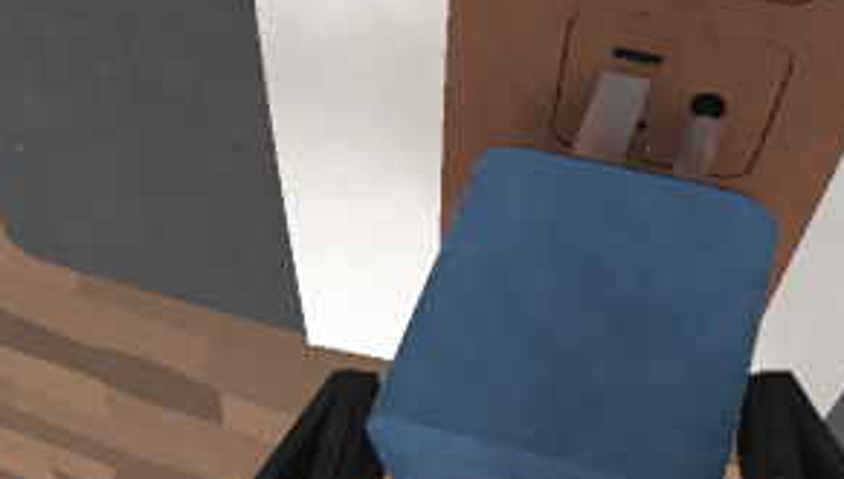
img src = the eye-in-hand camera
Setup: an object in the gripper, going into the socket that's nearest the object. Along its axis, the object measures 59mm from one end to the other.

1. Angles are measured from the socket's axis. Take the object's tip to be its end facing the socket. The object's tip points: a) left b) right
b
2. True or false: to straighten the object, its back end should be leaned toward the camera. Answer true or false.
true
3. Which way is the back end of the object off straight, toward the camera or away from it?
Away from the camera, by 4°.
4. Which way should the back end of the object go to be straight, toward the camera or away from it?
Toward the camera, by 4°.
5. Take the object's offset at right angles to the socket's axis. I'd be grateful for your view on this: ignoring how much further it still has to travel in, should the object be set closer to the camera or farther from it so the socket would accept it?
closer
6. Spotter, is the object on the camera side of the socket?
No
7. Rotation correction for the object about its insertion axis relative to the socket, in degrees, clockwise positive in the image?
+9
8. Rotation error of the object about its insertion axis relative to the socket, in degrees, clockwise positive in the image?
-9
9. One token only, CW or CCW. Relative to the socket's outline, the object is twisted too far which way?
CCW
